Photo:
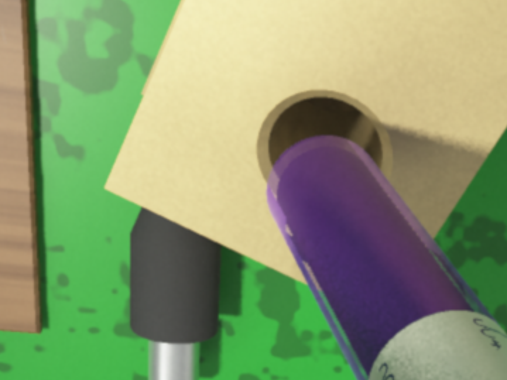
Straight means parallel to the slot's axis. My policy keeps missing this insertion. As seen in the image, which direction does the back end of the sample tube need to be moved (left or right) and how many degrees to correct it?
Left, 17 degrees
